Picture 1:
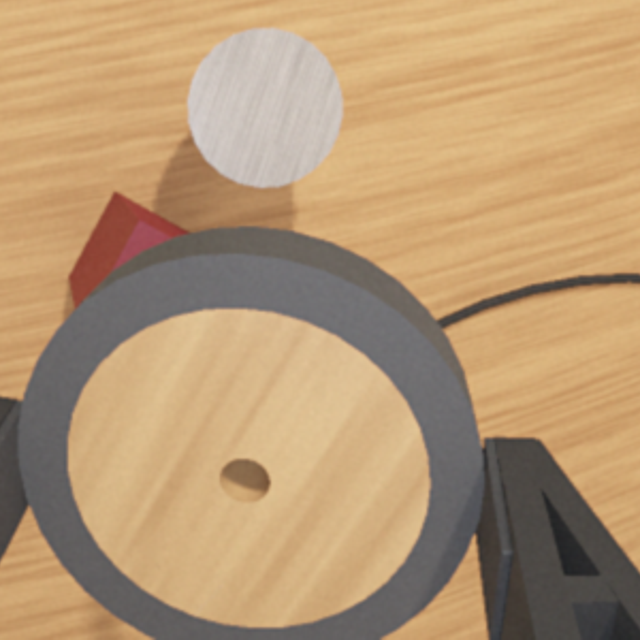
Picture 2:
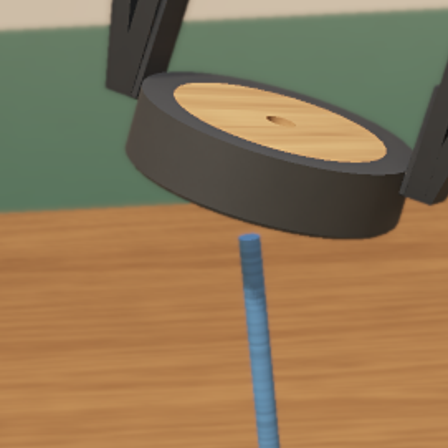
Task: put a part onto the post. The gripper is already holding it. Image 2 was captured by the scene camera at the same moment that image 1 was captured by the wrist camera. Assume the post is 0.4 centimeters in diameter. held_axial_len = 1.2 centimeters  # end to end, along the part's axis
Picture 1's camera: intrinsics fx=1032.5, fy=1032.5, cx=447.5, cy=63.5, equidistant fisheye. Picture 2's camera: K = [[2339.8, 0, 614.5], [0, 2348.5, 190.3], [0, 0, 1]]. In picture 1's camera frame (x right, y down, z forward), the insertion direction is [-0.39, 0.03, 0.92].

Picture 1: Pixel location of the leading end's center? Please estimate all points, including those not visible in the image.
[258, 431]

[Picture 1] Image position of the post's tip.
[305, 511]

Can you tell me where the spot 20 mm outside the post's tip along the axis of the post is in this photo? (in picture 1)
[352, 574]

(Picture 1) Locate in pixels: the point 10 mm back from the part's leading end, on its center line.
[247, 471]

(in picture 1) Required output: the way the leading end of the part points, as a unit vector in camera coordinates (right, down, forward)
[-0.06, -0.08, 0.99]

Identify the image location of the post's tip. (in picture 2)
[249, 236]

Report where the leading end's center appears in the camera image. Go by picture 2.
[262, 186]

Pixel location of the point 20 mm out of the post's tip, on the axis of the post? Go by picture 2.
[239, 131]

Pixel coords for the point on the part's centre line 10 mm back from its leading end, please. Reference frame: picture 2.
[277, 133]

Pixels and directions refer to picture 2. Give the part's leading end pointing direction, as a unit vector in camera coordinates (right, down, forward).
[-0.30, 0.92, 0.23]

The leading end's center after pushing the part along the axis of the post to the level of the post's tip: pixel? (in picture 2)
[270, 269]

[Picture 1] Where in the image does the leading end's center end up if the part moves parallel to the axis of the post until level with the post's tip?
[232, 395]

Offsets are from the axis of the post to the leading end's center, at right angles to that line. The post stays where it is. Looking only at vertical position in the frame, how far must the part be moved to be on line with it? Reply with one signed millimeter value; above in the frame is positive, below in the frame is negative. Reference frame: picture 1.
-17.3 mm

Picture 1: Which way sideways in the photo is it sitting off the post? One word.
left

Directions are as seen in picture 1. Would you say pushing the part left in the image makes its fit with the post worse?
Yes

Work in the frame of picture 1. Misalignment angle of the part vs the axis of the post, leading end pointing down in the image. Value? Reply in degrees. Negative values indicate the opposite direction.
-6
